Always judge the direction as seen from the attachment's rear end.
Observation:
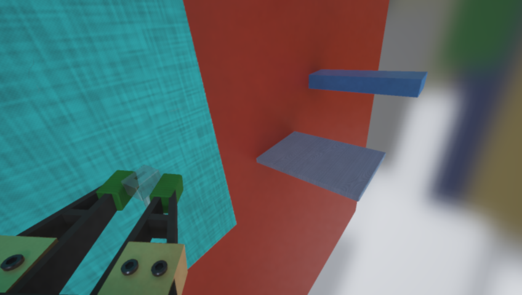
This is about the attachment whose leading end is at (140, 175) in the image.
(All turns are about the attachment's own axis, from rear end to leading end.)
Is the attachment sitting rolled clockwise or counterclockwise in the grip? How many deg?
counterclockwise, 25.1°
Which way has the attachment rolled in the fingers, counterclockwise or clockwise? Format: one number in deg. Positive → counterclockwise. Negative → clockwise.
25.1
